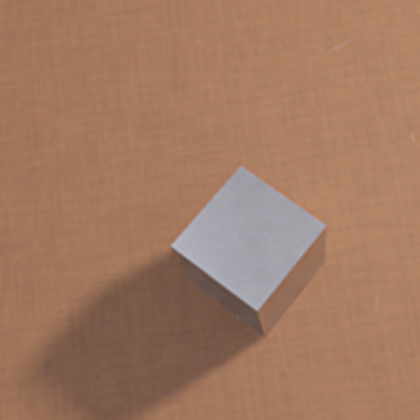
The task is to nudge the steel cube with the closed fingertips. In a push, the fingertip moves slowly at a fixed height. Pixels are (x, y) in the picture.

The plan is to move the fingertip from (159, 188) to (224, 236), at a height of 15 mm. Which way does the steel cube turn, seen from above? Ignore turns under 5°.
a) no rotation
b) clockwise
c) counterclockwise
a
